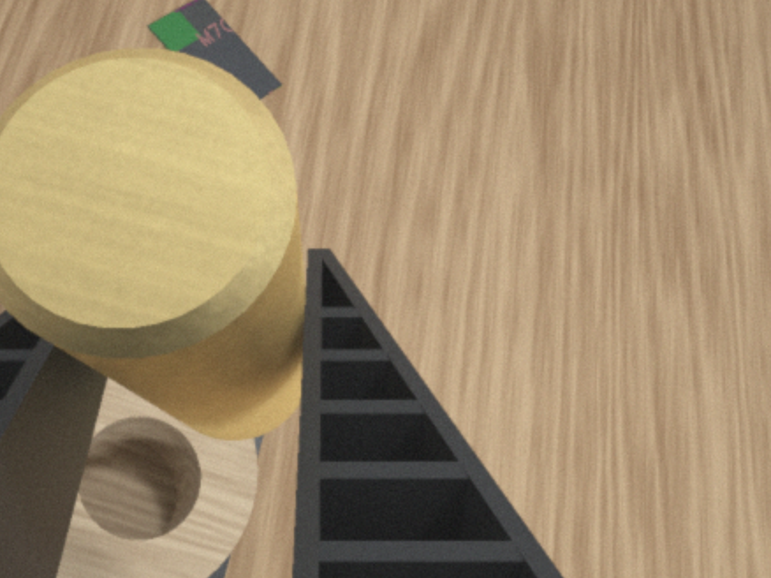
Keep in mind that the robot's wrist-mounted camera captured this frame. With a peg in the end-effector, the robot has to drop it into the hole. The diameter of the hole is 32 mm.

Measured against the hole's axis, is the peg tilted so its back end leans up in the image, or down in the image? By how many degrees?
8 degrees down
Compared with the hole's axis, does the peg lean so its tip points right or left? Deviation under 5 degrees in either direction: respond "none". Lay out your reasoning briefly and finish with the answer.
Tip at [235, 364]
50 mm back along its center line: [194, 297]
If it were straight, that would be at [345, 251]
The difference has a component of 141.6 px left
At about 7.92 px/mm, that's 141.6 / 7.92 = 17.9 mm
Its back end leans asin(17.9 / 50) = 21° that way, so its tip points right
So: right
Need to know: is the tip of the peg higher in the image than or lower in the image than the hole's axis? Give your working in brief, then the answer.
Tip at [235, 364], hole at [140, 476]
Gap along the axis ≈ 88.9 mm
Pushed straight in, it lands at [142, 460]
Its miss has a component of 16.5 px up in the image
Scale that way ≈ 3.86 px/mm
Offset = 16.5 / 3.86 = 4.3 mm
So: higher
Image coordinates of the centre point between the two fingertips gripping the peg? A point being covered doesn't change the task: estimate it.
[211, 288]
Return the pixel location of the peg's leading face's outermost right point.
[300, 368]
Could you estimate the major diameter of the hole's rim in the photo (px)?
125
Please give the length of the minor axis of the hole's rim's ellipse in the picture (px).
123
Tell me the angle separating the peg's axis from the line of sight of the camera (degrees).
11
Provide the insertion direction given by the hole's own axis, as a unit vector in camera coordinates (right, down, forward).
[-0.36, 0.35, 0.87]
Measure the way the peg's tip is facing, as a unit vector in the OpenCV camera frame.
[0.00, 0.23, 0.97]
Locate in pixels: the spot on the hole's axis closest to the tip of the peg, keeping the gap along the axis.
[233, 388]
